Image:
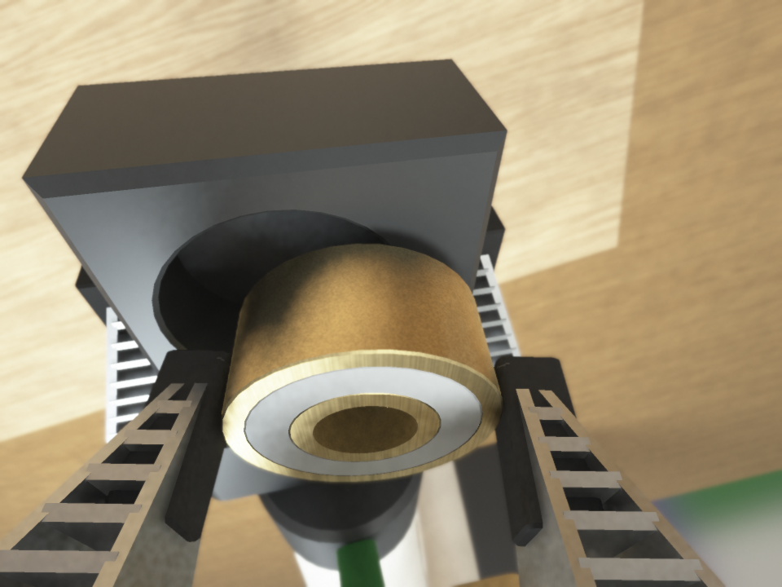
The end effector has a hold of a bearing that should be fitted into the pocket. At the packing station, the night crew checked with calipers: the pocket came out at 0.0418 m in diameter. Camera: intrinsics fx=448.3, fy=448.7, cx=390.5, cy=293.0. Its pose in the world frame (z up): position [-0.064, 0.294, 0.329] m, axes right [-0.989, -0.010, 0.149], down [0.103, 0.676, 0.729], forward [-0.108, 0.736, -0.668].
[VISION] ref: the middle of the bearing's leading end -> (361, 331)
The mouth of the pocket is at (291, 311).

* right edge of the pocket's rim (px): (406, 294)
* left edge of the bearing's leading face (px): (242, 338)
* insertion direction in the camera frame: [-0.21, -0.72, 0.66]
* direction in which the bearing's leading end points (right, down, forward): [-0.08, -0.74, 0.67]
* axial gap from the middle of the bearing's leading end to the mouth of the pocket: 4.3 mm
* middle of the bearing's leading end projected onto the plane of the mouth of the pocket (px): (357, 313)
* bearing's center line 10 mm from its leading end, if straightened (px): (370, 379)
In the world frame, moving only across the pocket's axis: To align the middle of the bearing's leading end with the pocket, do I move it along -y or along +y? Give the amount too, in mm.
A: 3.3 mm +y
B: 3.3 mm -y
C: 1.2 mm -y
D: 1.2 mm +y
B
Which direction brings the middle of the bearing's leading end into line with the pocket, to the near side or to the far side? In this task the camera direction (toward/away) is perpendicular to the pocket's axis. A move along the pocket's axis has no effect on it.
near side
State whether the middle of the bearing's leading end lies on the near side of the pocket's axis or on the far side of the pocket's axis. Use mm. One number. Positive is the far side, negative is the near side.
3.2
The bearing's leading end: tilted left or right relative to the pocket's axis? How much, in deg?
7° right
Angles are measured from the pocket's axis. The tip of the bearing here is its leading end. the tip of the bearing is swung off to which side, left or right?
right
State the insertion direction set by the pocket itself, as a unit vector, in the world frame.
[0.06, 0.00, -1.00]
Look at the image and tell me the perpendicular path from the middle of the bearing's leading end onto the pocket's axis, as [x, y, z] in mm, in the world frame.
[11.5, -3.3, 0.7]
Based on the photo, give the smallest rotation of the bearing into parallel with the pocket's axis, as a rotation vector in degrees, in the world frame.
[0, -7, 0]
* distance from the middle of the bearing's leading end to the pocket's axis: 12.0 mm
